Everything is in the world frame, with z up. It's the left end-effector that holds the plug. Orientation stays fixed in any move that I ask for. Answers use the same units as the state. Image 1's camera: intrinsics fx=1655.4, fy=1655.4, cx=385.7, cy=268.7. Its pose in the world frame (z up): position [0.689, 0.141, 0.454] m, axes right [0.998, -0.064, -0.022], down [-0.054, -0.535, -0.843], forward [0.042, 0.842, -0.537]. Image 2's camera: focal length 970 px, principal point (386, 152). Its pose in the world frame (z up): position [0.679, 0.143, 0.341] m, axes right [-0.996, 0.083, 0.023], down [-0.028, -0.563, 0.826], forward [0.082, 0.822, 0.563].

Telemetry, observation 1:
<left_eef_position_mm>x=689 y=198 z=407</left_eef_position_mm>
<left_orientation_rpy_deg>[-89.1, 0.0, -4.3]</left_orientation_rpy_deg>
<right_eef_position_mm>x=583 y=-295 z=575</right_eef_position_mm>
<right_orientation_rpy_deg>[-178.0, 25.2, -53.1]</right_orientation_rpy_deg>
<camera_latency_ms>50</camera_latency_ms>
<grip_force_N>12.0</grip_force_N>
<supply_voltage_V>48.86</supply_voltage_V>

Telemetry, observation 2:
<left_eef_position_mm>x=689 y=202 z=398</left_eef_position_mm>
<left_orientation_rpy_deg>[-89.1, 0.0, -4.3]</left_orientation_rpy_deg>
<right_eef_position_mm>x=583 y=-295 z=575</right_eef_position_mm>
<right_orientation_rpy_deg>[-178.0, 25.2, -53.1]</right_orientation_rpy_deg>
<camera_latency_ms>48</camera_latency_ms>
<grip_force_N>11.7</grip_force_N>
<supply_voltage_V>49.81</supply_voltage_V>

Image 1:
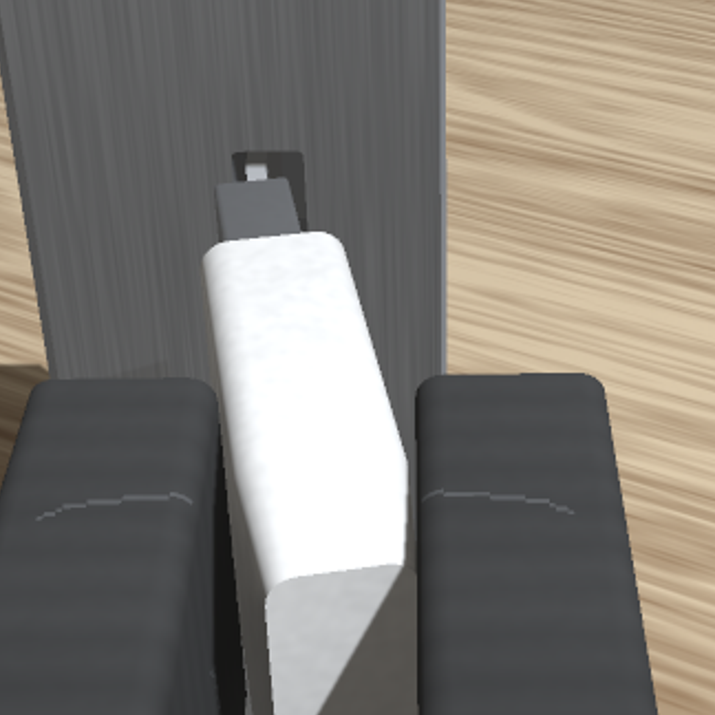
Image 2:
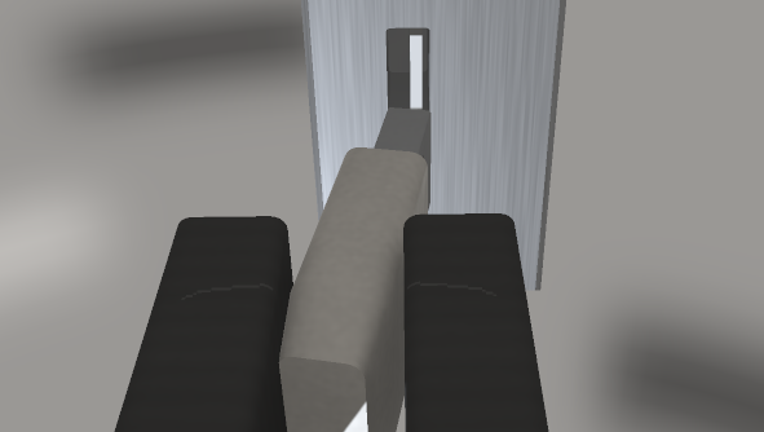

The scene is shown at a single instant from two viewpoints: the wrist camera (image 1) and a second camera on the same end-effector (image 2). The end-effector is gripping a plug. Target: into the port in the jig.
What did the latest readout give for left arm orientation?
[-89.1, 0.0, -4.3]

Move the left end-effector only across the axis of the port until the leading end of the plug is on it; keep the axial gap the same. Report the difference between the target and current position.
x=0 y=0 z=-4
